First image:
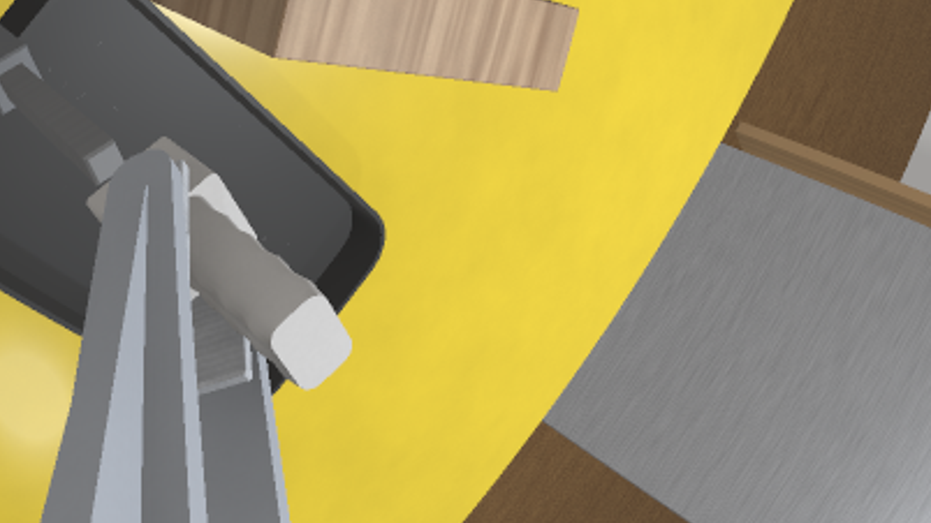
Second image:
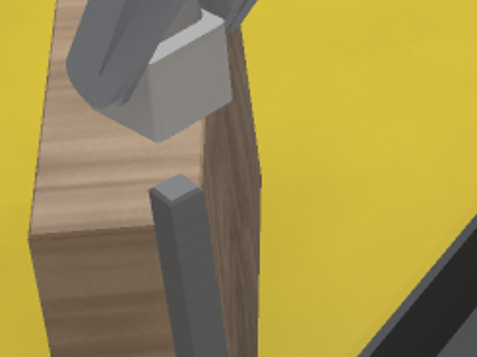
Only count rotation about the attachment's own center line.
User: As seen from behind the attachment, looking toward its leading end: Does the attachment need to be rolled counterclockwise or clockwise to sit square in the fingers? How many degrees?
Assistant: 0°
